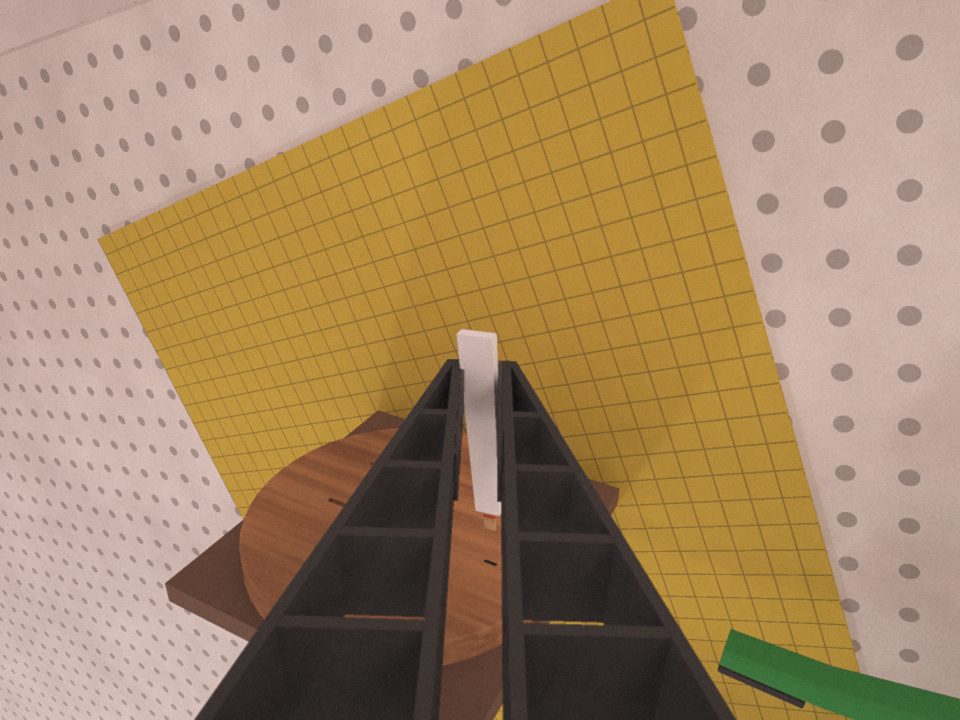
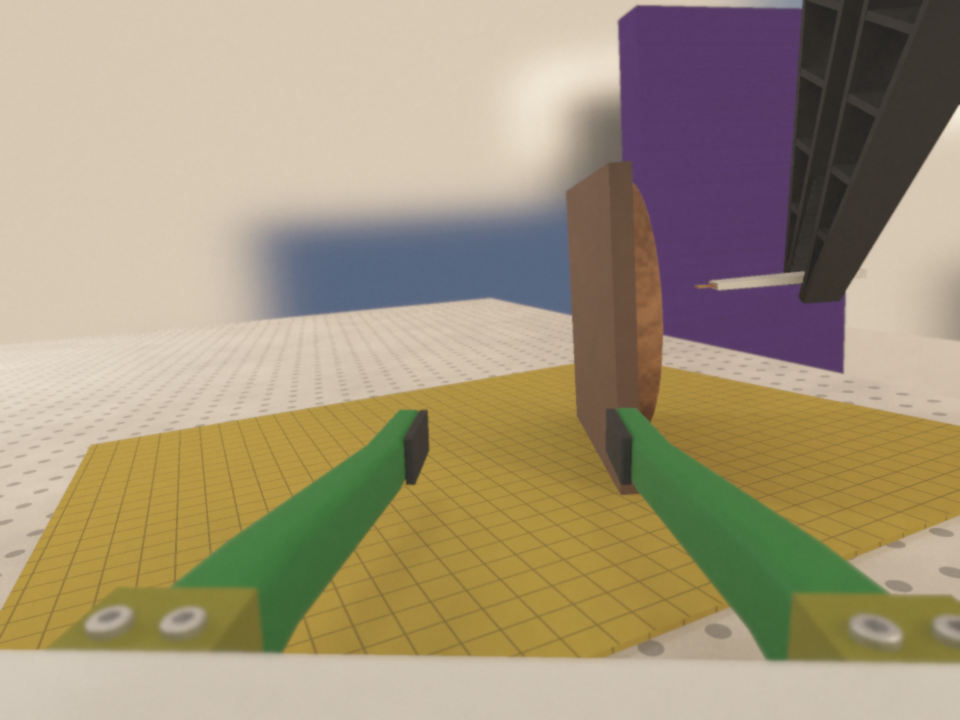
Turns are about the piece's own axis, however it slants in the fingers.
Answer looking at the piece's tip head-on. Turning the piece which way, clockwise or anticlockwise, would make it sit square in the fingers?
clockwise
